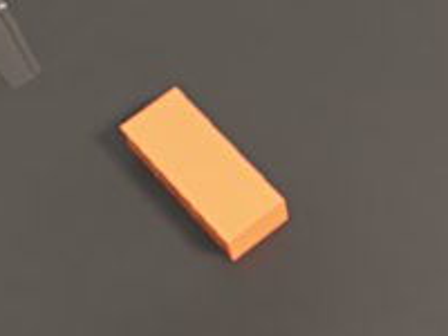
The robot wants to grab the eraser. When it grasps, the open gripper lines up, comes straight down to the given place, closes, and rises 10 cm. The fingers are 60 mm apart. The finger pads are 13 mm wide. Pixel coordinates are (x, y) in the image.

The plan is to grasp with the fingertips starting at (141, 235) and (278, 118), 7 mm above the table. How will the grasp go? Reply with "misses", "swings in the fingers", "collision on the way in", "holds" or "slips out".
holds
